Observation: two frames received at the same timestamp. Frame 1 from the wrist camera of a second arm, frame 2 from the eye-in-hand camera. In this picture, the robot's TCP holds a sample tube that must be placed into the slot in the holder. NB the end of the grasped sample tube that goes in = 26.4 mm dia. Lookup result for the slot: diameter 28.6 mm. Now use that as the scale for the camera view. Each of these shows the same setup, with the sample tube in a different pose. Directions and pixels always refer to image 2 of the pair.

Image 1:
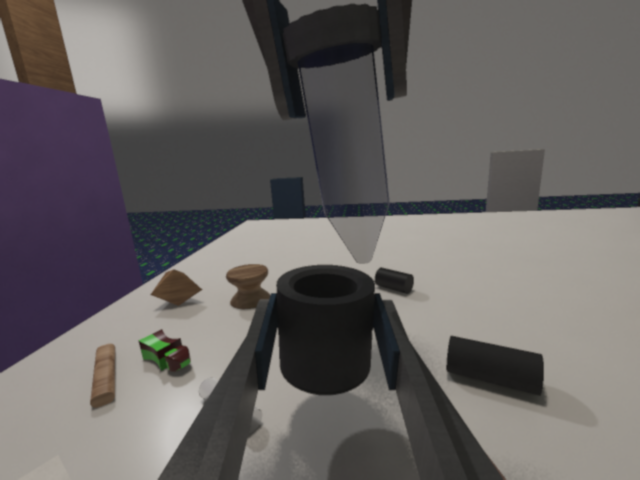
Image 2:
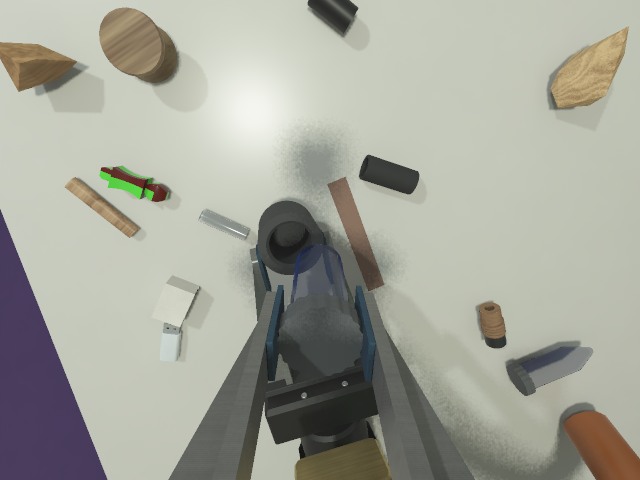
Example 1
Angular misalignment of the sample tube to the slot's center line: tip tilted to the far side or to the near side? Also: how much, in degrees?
Near side, 2°
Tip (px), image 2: (318, 248)
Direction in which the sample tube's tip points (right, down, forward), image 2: [-0.01, -0.39, 0.92]

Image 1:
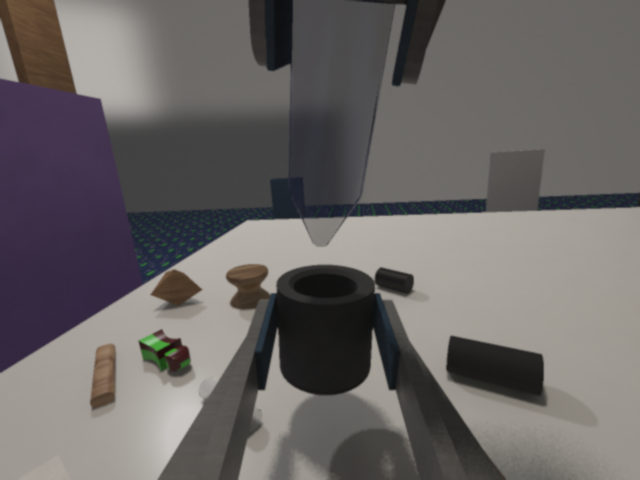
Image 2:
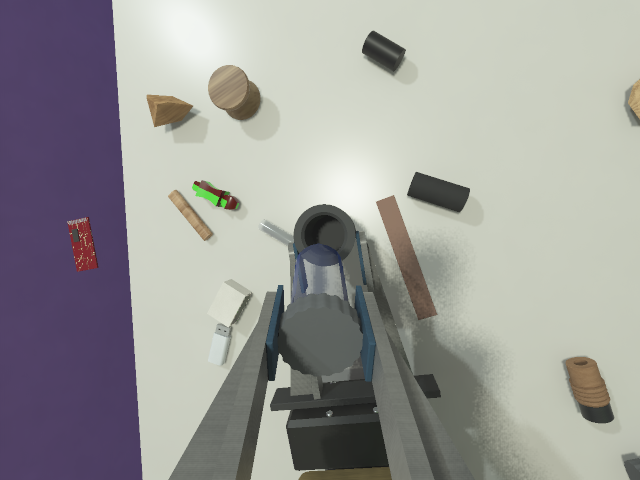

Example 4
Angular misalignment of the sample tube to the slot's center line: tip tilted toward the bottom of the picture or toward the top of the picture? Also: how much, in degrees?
Up, 20°

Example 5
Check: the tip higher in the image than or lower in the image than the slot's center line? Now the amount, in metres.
Lower, 0.0075 m
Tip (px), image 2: (318, 248)
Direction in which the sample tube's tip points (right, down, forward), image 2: [-0.01, -0.39, 0.92]
